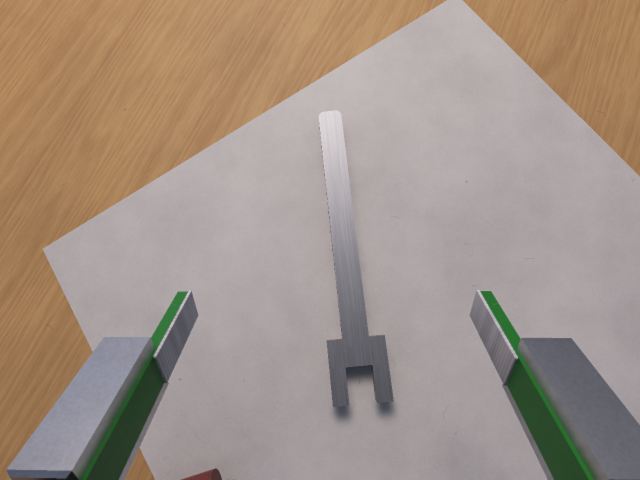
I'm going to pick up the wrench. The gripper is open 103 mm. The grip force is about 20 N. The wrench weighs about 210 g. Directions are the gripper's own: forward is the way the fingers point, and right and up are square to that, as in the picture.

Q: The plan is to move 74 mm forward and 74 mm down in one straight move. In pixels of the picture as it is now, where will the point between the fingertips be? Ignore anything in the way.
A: (332, 311)

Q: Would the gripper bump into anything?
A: Yes
